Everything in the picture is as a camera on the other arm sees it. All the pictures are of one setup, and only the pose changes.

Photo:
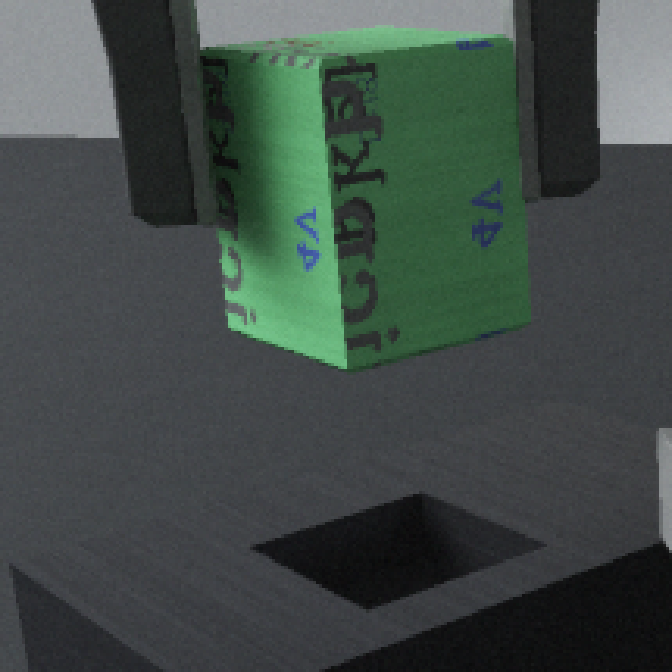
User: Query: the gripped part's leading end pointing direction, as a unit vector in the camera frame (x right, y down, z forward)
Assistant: [0.05, 0.92, 0.38]

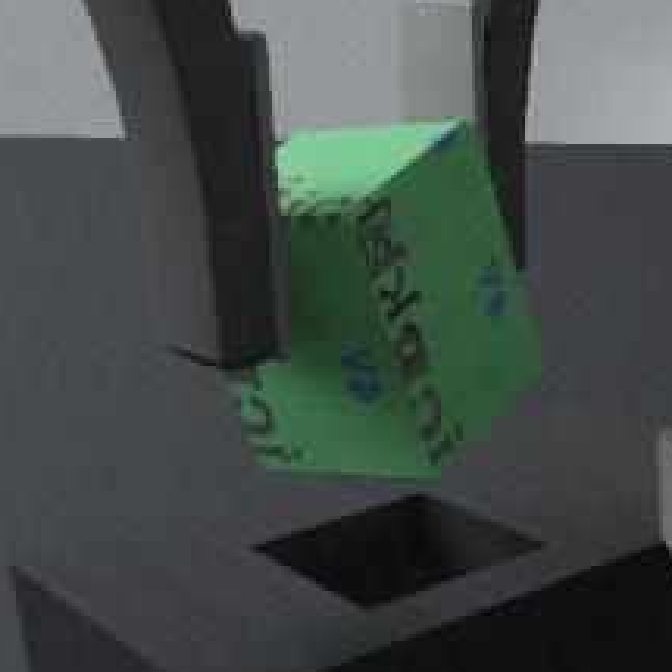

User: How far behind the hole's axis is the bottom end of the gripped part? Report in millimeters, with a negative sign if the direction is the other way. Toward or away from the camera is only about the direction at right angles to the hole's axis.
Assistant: 1

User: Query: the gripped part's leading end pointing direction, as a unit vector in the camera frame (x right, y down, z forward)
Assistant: [0.25, 0.82, 0.51]

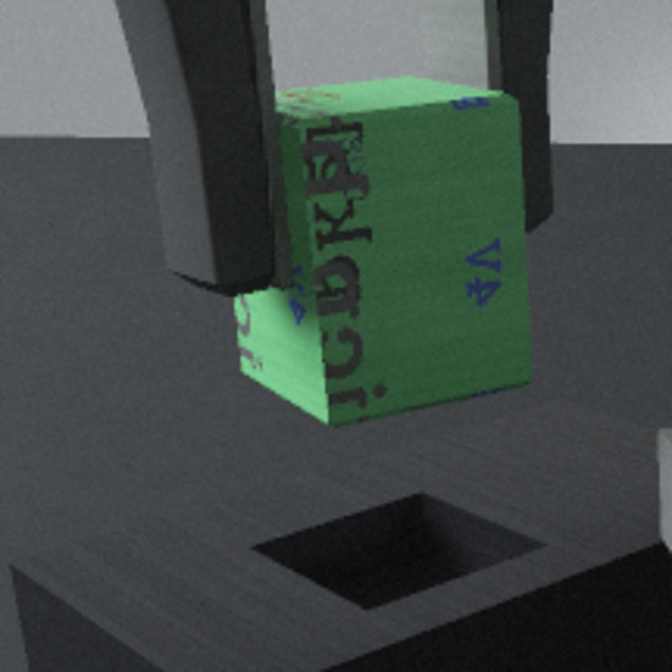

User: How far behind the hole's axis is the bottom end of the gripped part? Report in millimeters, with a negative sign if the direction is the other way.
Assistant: -2

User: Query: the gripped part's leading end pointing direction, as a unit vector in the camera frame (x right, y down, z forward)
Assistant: [0.05, 0.92, 0.38]

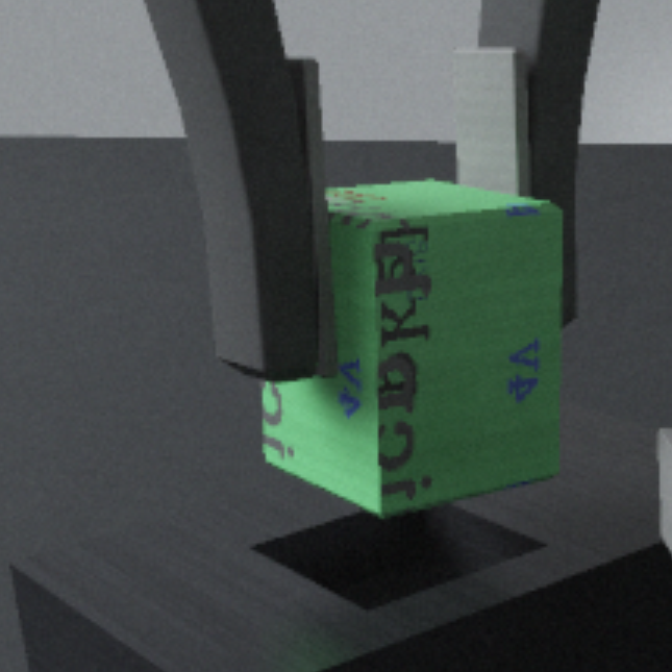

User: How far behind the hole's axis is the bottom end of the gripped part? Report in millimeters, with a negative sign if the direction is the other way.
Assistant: -1

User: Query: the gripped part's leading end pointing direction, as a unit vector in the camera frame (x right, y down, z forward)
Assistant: [-0.01, 0.94, 0.34]

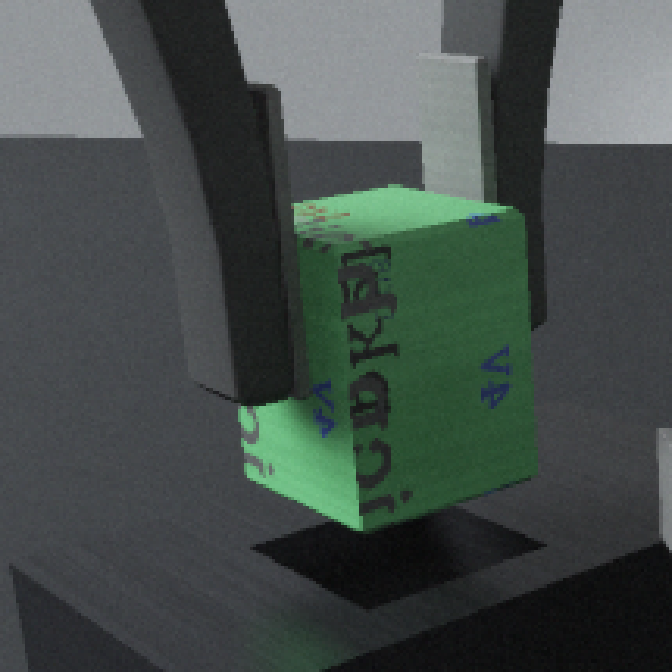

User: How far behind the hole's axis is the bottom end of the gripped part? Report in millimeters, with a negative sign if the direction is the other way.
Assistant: 0

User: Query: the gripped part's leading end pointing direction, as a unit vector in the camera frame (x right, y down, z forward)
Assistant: [0.05, 0.92, 0.38]

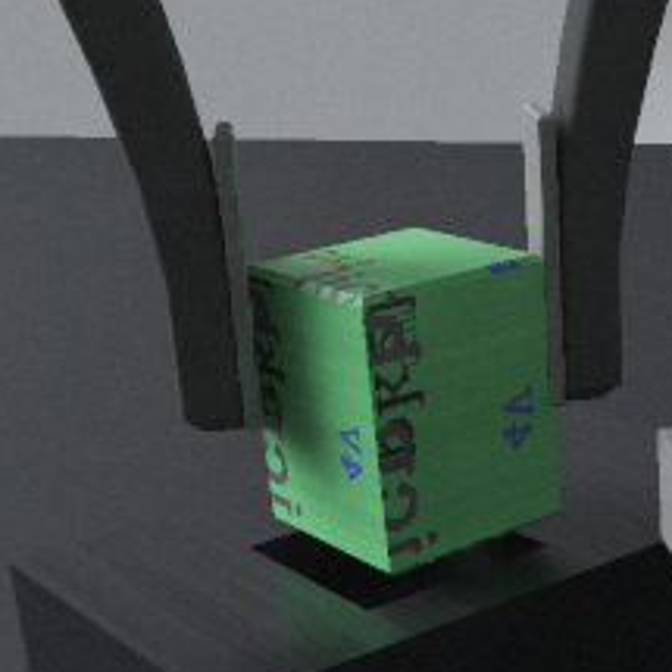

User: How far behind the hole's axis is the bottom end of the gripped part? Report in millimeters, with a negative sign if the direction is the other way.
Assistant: 2

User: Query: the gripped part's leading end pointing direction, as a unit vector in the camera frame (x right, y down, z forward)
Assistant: [0.06, 0.92, 0.39]
